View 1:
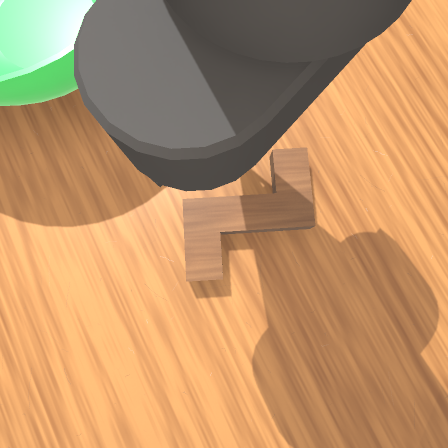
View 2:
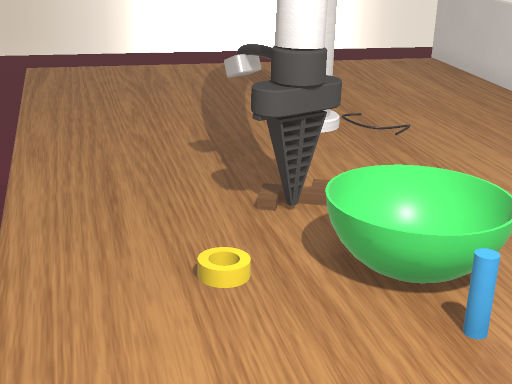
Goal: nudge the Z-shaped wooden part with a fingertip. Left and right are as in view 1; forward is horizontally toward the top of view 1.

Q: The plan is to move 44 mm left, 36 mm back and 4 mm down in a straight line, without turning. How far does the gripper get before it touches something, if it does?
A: About 28 mm
